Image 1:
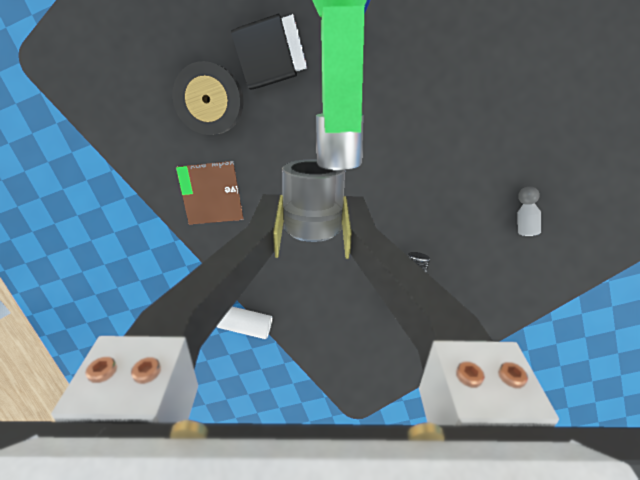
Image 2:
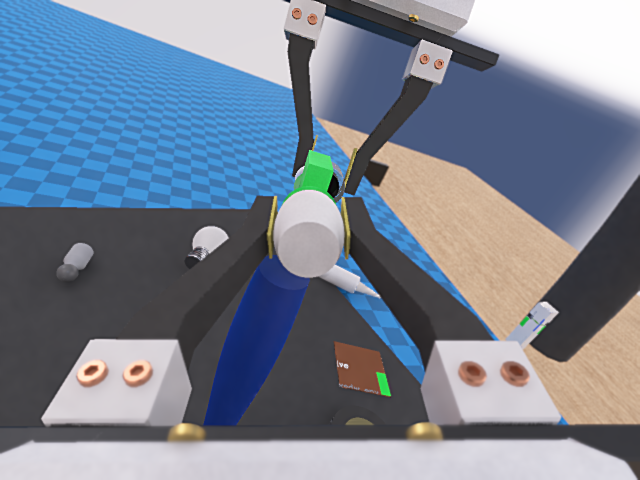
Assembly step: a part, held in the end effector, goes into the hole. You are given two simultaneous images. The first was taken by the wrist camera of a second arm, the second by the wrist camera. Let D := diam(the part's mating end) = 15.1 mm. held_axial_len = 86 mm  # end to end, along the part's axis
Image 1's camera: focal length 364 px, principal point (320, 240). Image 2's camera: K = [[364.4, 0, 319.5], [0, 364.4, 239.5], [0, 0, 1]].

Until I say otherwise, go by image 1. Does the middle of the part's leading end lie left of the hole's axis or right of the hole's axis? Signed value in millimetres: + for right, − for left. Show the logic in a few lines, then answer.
Leading end at (339, 164), hole at (313, 167)
Gap along the axis ≈ 1.9 mm
Pushed straight in, it lands at (339, 169)
Its miss has a component of 25.4 px right
Scale that way ≈ 2.94 px/mm
Offset = 25.4 / 2.94 = 8.6 mm
Final answer: 8.6

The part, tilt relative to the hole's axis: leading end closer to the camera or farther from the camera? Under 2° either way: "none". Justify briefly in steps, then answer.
If it were straight, the part would be seen about 74° from end-on
It's seen about 77° from end-on
Its rear end leans 77 - 74 = 3° farther from the camera, so its leading end points closer to the camera
Final answer: closer

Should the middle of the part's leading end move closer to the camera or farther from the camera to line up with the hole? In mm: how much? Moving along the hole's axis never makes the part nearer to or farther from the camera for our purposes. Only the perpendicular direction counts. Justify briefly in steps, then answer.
Leading end at (339, 164), hole at (313, 167)
Gap along the axis ≈ 1.9 mm
Pushed straight in, it lands at (339, 169)
Its miss has a component of 1.3 px closer to the camera
Scale that way ≈ 0.85 px/mm
Offset = 1.3 / 0.85 = 1.5 mm
Final answer: farther, 1.5 mm
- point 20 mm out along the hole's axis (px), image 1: (315, 105)
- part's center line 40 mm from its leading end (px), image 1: (339, 26)
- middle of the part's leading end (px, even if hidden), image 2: (309, 179)
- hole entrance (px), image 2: (324, 186)
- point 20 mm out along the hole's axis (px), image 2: (324, 195)
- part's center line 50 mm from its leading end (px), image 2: (309, 211)
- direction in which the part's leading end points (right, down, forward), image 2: [-0.02, -0.40, 0.92]
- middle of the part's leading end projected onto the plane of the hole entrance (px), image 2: (309, 178)

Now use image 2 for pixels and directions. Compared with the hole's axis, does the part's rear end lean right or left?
right

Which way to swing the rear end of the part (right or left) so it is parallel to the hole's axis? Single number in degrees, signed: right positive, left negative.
-2

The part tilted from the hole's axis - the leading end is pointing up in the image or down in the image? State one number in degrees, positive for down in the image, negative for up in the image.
-3

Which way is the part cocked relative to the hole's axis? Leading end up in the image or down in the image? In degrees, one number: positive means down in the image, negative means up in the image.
-3
